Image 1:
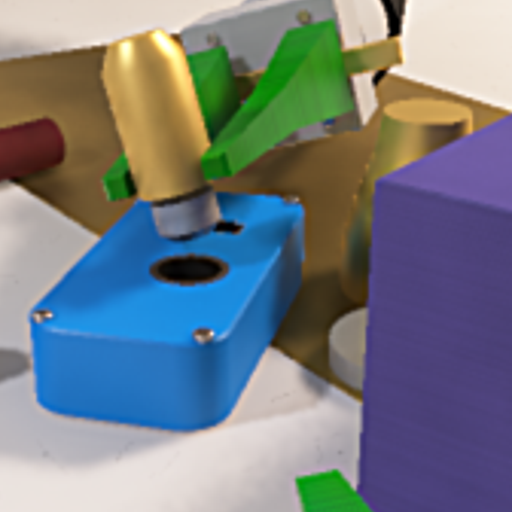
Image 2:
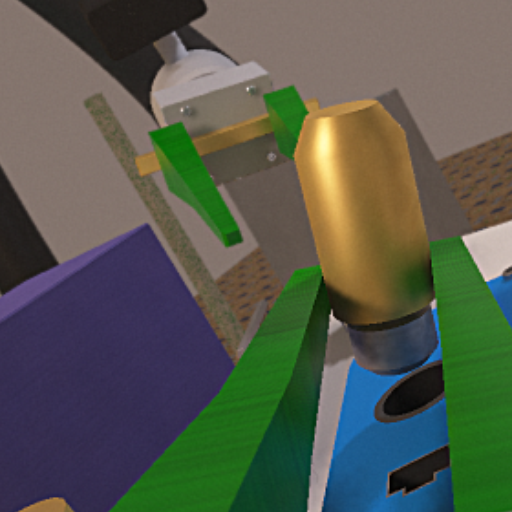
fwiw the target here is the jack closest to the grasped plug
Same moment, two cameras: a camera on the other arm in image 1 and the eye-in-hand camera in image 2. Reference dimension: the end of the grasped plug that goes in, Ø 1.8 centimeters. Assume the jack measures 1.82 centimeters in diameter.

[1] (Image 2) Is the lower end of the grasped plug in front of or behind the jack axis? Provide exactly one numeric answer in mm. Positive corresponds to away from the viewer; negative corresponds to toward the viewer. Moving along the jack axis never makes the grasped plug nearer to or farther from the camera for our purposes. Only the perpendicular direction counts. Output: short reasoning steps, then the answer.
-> Image 2: bottom at (399, 361), jack at (419, 389)
Image 1: bottom at (192, 234), jack at (189, 269)
Let g be the gap along the axis, d the offset away from image 2's camera, and s the offset to the right in image 2
s ≈ -0.8 mm
In image 2 it looks 7.1 mm out along the axis: 0.93 g + 0.37 d = 7.1
In image 1 it looks 9.8 mm out along the axis: 0.92 g - 0.39 d + 0.03 s = 9.8
Solving: g = 9.1 mm, d = -3.7 mm
So: -3.7
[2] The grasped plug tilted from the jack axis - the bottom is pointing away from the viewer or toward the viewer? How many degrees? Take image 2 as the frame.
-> away, 6°
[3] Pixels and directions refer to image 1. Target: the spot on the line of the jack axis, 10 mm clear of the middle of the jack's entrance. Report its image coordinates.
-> (188, 236)
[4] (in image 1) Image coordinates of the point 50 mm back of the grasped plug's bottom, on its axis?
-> (140, 56)
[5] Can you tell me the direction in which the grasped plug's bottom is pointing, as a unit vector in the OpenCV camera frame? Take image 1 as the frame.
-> [0.27, 0.90, 0.35]
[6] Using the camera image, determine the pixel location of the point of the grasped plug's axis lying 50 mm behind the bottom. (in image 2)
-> (347, 134)
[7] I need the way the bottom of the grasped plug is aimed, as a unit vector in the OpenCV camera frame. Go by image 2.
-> [0.20, 0.96, 0.21]
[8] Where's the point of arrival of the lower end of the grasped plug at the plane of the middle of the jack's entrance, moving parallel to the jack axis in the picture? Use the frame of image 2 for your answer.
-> (419, 396)
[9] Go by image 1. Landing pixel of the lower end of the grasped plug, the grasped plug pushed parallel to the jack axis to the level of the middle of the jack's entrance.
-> (193, 264)
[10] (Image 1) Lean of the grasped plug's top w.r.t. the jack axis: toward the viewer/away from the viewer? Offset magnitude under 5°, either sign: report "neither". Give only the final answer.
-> away
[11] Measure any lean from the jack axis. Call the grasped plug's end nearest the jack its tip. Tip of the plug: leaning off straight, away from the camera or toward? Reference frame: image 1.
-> Toward
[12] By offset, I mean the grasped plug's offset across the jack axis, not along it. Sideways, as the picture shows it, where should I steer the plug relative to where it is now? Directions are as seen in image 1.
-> Further left
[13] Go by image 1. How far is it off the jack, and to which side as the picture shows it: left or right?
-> 1.1 mm to the right
